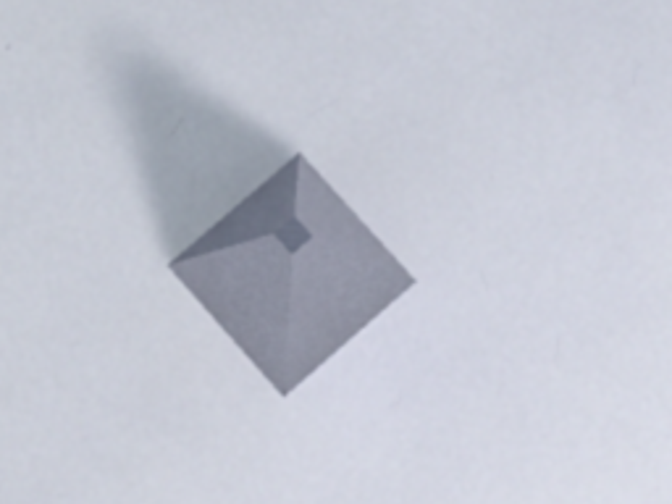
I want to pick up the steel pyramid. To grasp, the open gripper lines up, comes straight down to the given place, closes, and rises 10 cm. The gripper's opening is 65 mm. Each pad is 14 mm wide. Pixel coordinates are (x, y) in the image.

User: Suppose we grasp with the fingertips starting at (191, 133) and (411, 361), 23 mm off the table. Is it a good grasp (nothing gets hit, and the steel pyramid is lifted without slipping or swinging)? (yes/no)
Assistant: yes
